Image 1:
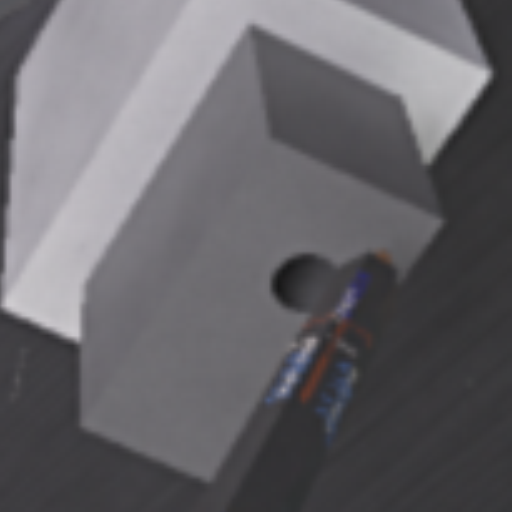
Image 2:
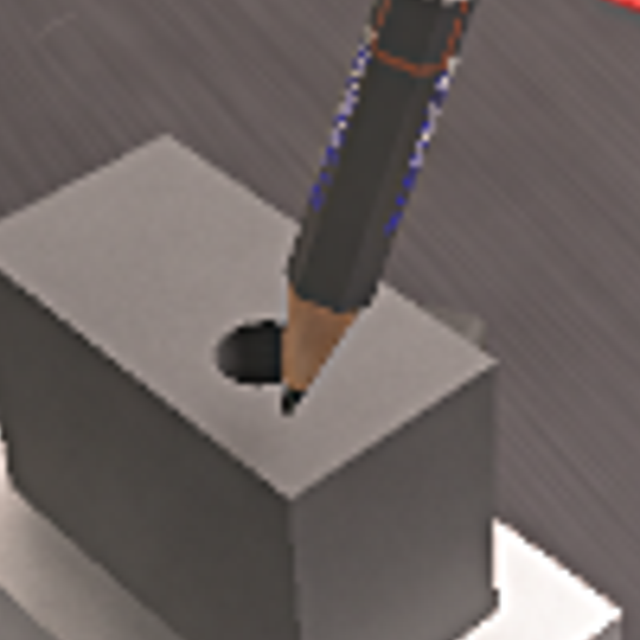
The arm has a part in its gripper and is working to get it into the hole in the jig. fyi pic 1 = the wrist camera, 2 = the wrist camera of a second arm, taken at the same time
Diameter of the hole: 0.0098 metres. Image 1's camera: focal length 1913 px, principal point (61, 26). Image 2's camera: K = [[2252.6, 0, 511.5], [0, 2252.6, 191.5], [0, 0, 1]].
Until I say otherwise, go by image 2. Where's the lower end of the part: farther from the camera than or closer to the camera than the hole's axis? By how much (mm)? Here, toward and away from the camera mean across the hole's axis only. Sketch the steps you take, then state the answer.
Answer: Image 2: leading end at (286, 412), hole at (262, 352)
Image 1: leading end at (385, 252), hole at (306, 283)
Let g be the gap along the axis, d the offset away from image 2's camera, and s the offset to the right in image 2
s ≈ 1.9 mm
In image 2 it looks -5.9 mm out along the axis: 0.75 g + 0.67 d = -5.9
In image 1 it looks 11.4 mm across the axis (right is positive): -0.97 d - 0.23 s = 11.4
Solving: g = 3.0 mm, d = -12.2 mm
Answer: Closer, 12.2 mm

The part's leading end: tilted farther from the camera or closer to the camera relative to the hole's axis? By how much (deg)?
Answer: Closer, 10°

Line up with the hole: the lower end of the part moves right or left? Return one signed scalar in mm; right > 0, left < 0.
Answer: -1.9

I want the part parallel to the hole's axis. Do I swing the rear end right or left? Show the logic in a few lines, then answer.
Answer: Leading end at (286, 412)
30 mm back along its center line: (376, 142)
If it were straight, that would be at (267, 165)
The difference has a component of 113.0 px right
At about 11.13 px/mm, that's 113.0 / 11.13 = 10.2 mm
Its rear end leans asin(10.2 / 30) = 20° that way, so its leading end points left
Answer: Left
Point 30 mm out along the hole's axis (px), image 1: (330, 412)
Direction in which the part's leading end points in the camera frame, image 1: [0.31, -0.18, 0.93]
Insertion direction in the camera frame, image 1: [0.01, -0.42, 0.91]
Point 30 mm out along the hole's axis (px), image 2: (241, 113)
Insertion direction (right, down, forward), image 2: [0.00, 0.79, 0.61]
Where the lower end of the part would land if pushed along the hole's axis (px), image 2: (288, 433)
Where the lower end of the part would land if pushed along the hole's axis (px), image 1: (382, 241)

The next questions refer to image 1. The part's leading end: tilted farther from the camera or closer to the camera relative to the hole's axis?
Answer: Farther

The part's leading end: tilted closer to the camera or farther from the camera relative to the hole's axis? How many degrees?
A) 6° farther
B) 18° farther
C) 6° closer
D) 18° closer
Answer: B
